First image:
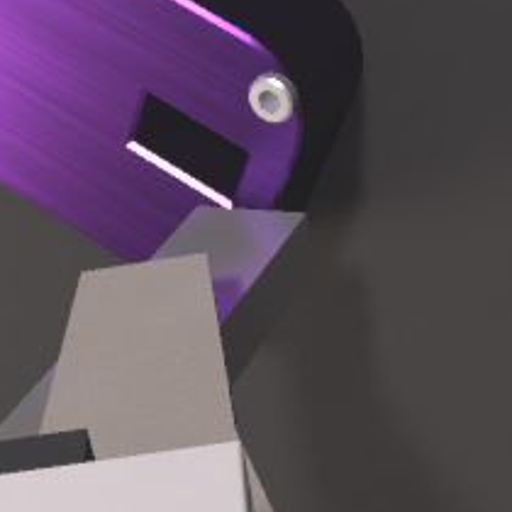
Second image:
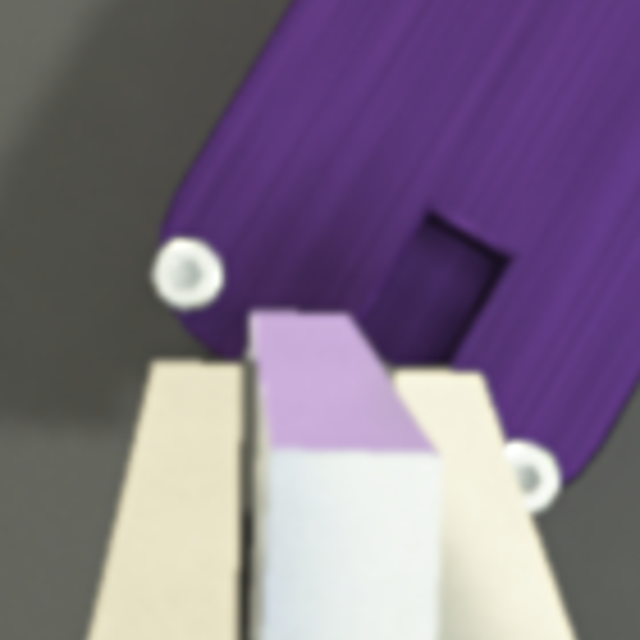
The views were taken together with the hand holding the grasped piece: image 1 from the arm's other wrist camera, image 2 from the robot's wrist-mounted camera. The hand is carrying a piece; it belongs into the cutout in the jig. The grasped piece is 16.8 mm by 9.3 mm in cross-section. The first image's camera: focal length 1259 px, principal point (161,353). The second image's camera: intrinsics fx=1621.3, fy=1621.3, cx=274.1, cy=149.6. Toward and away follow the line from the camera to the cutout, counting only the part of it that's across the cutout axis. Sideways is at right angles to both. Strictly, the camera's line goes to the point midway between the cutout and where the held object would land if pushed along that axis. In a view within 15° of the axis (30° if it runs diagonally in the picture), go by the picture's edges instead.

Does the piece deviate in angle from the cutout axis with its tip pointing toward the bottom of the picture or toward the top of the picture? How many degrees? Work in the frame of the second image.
up, 6 deg
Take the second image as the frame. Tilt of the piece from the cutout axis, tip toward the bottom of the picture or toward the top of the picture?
up
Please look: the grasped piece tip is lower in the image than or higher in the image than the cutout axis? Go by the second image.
lower
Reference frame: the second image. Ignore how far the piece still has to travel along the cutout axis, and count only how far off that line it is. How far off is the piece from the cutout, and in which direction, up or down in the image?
9.0 mm down
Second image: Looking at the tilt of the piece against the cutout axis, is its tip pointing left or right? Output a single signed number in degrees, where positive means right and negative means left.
-3
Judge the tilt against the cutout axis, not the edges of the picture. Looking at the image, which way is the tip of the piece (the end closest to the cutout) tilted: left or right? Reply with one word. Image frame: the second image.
left
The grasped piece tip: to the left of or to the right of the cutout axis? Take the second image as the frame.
left
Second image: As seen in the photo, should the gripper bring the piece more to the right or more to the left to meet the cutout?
It should bring it more to the right.
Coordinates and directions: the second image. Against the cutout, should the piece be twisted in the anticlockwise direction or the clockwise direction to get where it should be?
clockwise
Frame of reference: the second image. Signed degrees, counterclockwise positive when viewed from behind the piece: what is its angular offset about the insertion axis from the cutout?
+29
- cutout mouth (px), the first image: (186,149)
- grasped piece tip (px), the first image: (255,238)
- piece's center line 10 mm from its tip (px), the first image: (226,273)
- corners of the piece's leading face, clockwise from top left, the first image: (197,205), (306,213), (314,271), (208,261)
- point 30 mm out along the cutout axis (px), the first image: (66,263)
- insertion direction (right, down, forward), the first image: [0.52, -0.58, 0.62]
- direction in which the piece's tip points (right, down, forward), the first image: [0.45, -0.55, 0.70]
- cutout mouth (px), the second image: (428,307)
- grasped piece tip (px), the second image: (296,400)
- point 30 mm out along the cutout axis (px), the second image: (455,306)
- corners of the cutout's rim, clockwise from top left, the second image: (430,207), (515,258), (426,408), (341,356)
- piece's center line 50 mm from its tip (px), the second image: (327,520)
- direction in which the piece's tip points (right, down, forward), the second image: [-0.03, -0.01, 1.00]
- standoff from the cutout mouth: 1.3 mm
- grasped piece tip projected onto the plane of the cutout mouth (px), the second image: (296,399)
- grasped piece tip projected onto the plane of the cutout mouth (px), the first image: (259,233)
